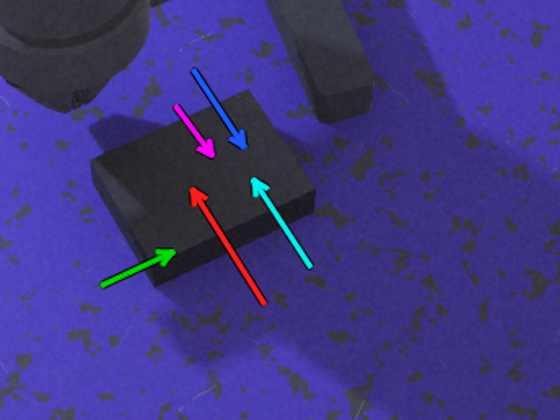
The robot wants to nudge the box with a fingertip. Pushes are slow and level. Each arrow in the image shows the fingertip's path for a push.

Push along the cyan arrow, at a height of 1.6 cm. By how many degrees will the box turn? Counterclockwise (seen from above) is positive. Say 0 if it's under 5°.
17
